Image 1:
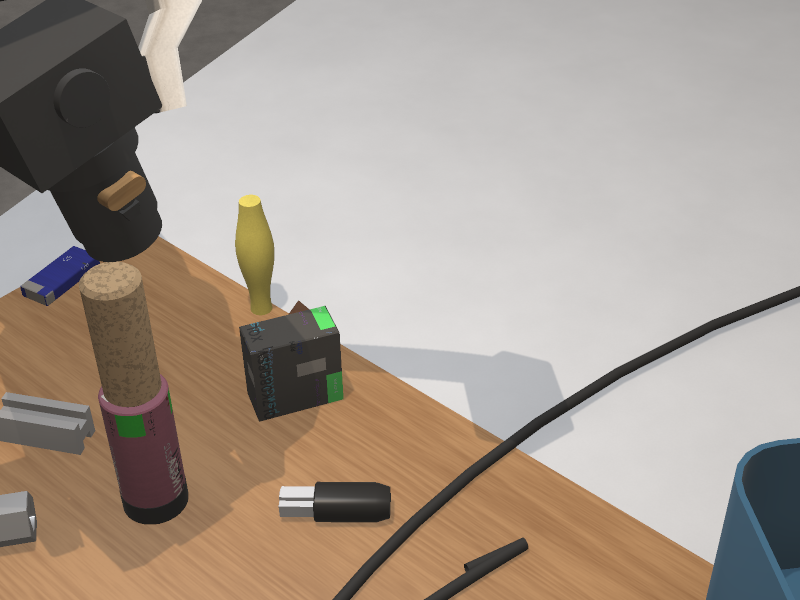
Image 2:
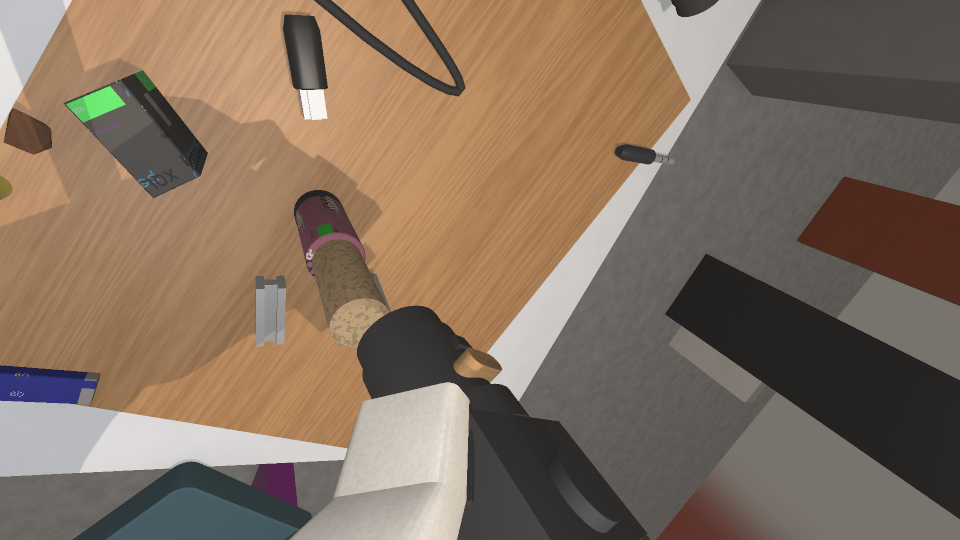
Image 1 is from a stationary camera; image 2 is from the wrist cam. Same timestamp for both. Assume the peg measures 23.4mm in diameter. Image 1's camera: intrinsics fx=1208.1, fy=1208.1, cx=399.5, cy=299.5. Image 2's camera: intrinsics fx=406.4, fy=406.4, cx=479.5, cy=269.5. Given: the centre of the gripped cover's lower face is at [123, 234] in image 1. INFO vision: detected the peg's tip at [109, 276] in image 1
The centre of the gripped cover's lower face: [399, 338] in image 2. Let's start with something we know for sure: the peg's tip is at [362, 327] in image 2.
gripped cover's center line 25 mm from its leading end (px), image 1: [97, 181]
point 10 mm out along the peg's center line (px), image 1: [104, 255]
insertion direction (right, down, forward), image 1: [0.01, 0.78, 0.63]
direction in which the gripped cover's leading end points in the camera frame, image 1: [0.20, 0.69, 0.70]
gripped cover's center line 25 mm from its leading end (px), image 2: [434, 398]
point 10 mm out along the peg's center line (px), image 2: [367, 342]
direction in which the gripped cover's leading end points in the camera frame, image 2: [-0.52, -0.59, 0.61]
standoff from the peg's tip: 25 mm
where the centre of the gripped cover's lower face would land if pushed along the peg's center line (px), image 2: [380, 298]
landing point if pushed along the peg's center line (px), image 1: [134, 290]
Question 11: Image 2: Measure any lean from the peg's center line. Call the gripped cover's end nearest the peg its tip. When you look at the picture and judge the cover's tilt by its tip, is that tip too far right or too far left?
The tip is too far left.
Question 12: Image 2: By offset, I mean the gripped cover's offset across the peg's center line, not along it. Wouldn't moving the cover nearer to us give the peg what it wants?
No
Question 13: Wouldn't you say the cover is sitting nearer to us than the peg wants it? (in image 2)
Yes
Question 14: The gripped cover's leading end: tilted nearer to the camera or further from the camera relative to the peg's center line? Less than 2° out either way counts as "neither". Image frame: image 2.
nearer
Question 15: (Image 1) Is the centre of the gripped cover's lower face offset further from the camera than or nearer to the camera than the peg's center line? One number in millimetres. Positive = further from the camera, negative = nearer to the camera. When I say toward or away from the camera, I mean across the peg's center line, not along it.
-11
